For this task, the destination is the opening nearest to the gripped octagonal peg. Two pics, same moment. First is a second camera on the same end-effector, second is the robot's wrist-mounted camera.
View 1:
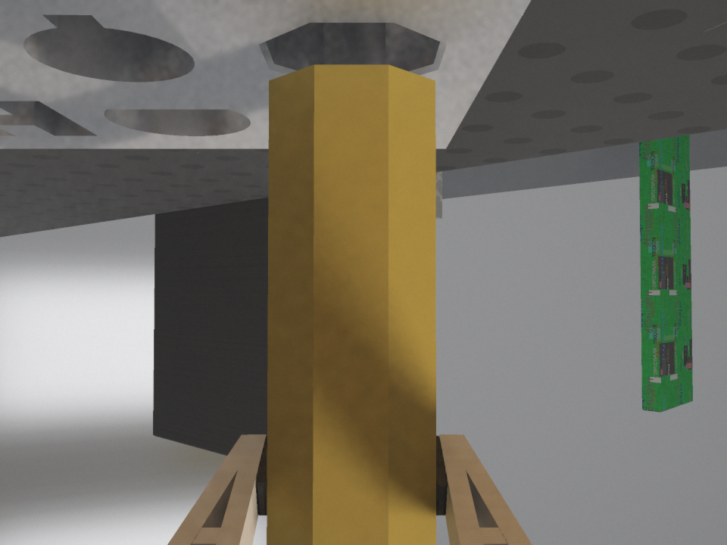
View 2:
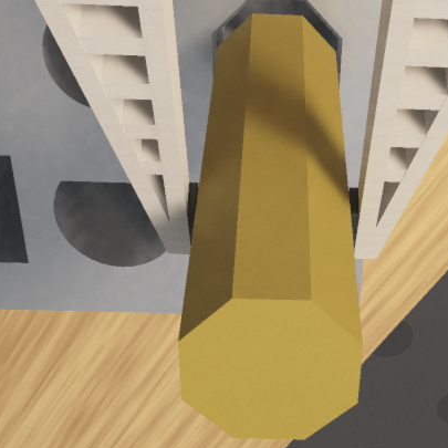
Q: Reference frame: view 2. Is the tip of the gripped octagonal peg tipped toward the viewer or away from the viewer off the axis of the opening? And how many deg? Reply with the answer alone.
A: 0 degrees
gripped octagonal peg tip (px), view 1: x=352, y=90
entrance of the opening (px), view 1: x=353, y=57
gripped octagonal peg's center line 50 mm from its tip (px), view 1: x=352, y=362
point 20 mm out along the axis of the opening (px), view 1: x=353, y=165
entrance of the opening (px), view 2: x=277, y=62
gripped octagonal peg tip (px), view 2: x=276, y=72
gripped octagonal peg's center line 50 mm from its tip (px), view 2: x=274, y=168
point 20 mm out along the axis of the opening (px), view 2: x=276, y=95
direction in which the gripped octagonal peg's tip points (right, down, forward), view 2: [-0.03, -0.65, 0.75]
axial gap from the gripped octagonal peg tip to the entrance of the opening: 0.0061 m
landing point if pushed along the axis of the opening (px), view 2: x=276, y=63
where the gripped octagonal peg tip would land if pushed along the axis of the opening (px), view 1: x=352, y=58
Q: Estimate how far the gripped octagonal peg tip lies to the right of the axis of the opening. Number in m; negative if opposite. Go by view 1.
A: -0.0001
